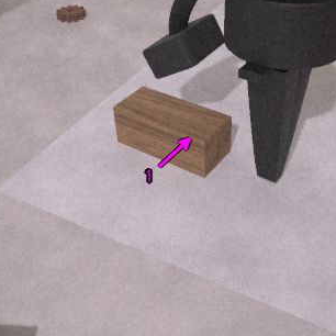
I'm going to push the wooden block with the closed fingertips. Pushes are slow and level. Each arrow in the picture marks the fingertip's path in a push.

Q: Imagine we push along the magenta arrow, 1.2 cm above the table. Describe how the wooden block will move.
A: It slides, and turns counterclockwise by about 30° (seen from above).
